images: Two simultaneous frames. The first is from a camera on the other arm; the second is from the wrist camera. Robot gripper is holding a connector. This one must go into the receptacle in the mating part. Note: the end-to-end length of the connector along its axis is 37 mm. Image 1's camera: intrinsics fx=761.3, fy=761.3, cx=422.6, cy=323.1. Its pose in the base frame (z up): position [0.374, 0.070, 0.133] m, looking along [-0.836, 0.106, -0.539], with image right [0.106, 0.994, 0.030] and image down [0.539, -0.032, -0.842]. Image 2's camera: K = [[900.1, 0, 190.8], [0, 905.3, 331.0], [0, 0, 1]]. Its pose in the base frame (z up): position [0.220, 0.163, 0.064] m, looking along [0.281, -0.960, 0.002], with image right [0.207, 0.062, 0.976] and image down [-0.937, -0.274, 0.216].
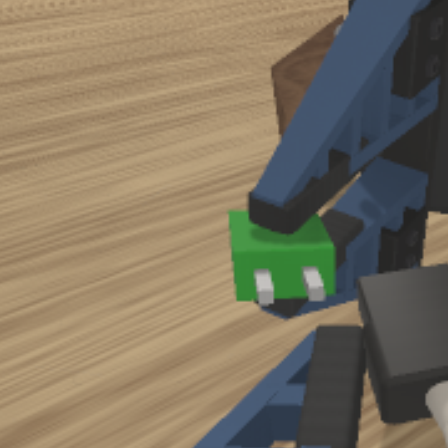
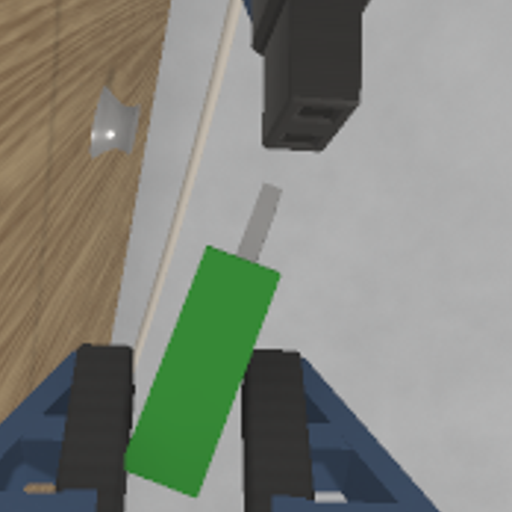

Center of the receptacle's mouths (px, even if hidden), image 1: [403, 285]
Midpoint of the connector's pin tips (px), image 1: [291, 295]
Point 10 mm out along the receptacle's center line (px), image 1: [388, 248]
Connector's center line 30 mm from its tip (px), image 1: [275, 239]
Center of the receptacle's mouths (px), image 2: [307, 129]
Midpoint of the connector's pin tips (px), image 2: [269, 198]
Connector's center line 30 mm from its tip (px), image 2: [181, 429]
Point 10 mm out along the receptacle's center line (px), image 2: [306, 223]
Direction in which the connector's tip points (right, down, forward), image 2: [0.36, -0.92, 0.13]
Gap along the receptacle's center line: 2.8 mm
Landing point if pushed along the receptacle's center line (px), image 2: [270, 176]
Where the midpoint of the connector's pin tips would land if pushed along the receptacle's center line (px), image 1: [294, 307]

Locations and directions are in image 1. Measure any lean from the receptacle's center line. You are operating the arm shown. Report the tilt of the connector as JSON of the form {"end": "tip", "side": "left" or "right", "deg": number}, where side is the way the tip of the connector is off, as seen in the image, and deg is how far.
{"end": "tip", "side": "right", "deg": 3}

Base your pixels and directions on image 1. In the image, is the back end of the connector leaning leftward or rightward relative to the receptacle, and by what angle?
Leftward, 3°

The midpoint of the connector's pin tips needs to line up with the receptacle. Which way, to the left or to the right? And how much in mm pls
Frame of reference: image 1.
Right, 17.5 mm

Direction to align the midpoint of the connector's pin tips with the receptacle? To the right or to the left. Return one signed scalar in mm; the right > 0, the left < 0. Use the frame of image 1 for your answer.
17.5

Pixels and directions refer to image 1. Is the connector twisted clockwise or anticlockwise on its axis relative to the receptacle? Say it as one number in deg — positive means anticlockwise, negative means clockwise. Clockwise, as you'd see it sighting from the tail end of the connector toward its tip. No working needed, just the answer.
6

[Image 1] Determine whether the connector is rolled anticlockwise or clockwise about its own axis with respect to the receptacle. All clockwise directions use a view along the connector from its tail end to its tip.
Anticlockwise

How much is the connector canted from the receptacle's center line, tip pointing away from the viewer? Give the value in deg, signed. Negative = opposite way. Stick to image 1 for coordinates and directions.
-19

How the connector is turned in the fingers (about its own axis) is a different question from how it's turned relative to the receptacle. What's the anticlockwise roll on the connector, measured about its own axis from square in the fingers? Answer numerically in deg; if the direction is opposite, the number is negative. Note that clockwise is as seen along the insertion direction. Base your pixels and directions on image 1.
1
